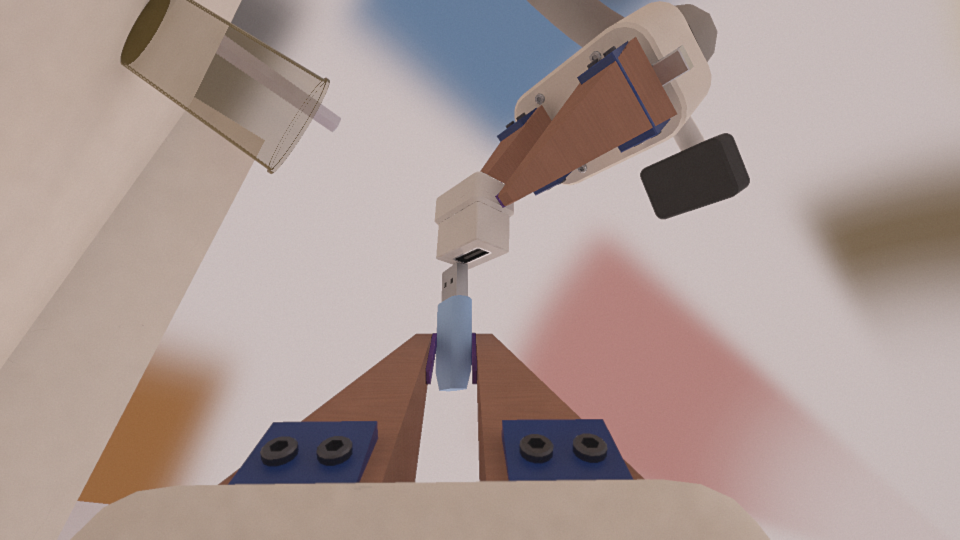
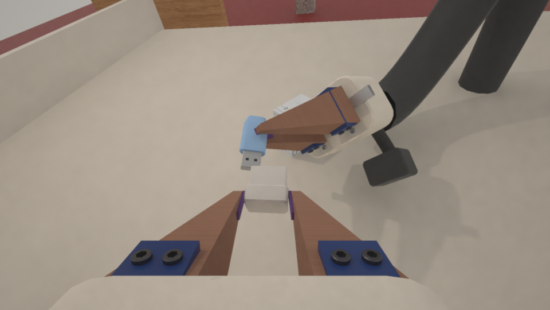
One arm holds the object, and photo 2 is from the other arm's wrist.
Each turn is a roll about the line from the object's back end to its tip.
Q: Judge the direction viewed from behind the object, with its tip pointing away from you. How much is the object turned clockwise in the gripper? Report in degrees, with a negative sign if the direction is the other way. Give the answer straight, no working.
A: 27.2
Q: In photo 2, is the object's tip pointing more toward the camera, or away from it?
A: toward
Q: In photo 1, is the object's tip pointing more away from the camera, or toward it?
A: away
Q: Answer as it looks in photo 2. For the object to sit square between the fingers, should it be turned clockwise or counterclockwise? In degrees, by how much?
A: clockwise, 27.2°
